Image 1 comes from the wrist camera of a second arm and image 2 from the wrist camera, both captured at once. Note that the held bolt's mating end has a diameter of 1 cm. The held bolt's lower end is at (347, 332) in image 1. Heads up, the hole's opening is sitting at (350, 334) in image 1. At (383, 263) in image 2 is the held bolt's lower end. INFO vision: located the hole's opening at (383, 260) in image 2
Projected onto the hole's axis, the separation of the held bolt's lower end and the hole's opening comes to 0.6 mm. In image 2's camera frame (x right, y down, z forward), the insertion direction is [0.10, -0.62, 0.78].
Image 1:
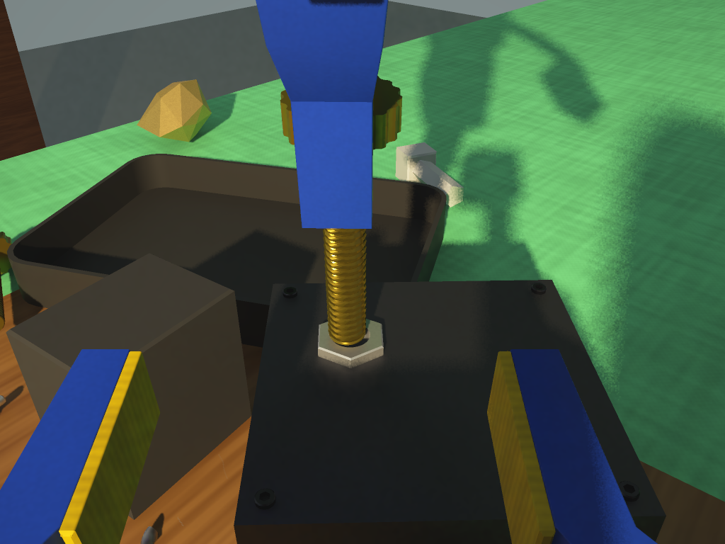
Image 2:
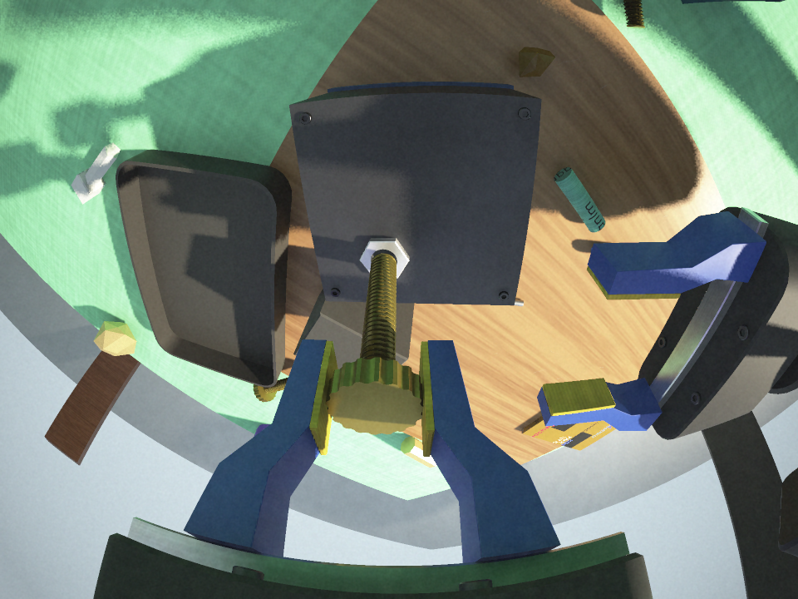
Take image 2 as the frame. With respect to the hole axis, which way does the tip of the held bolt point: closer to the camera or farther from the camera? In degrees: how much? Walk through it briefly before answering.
If it were straight, the held bolt would be seen about 34° from end-on
It's seen about 33° from end-on
Its tail end leans 34 - 33 = 1° closer to the camera, so its tip points farther from the camera
=> Farther, 1 degree
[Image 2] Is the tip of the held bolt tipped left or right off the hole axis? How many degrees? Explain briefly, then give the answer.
Tip at (383, 263)
50 mm back along its center line: (377, 364)
If it were straight, that would be at (359, 363)
The difference has a component of 17.9 px right
At about 3.69 px/mm, that's 17.9 / 3.69 = 4.9 mm
Its tail end leans asin(4.9 / 50) = 6° that way, so its tip points left
=> Left, 6 degrees
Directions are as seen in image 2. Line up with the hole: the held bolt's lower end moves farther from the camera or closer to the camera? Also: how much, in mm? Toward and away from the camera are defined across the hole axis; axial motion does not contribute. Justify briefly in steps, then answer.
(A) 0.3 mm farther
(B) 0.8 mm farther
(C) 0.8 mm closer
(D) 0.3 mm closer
Image 2: tip at (383, 263), hole at (383, 260)
Image 1: tip at (347, 332), hole at (350, 334)
Let g be the gap along the axis, d the offset away from image 2's camera, and s the offset to the right in image 2
s ≈ 0.2 mm
In image 2 it looks 1.0 mm out along the axis: 0.55 g + 0.84 d = 1.0
In image 1 it looks 0.5 mm out along the axis: 0.78 g + 0.18 d - 0.6 s = 0.5
Solving: g = 0.6 mm, d = 0.8 mm
=> C
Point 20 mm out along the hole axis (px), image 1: (349, 270)
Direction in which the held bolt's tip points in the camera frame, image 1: [0.00, 0.78, 0.63]
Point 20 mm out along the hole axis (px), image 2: (375, 292)
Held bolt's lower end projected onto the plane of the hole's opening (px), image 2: (383, 262)
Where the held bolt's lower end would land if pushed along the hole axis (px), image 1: (347, 334)
